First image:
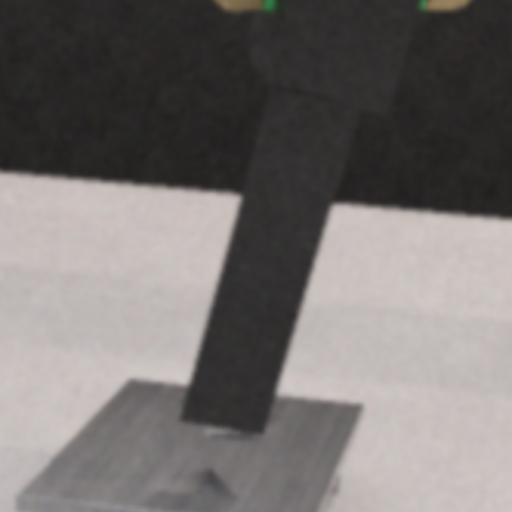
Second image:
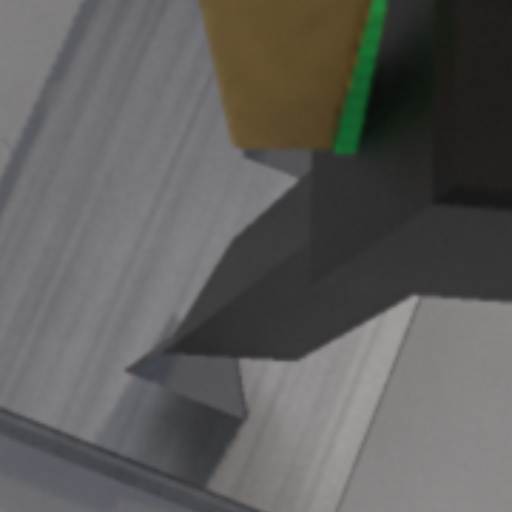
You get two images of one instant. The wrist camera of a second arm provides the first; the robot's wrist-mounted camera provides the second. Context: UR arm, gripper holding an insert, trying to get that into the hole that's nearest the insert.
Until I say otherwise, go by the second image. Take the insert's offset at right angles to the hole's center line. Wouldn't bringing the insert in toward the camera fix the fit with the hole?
Yes

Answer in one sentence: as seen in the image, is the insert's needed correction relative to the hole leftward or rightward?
Its needed correction is leftward.

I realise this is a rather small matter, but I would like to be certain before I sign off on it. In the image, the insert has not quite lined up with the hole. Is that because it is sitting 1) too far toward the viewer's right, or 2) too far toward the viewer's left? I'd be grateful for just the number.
1

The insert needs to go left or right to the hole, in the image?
Left

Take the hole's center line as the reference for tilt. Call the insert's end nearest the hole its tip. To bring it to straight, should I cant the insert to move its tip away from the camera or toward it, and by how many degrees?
Tip toward the camera, 7.0°

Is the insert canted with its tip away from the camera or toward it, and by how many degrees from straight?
Tip away from the camera, 7.0°

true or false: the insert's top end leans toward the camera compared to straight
true

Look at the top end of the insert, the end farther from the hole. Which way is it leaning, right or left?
Right

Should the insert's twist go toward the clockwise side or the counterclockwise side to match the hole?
clockwise
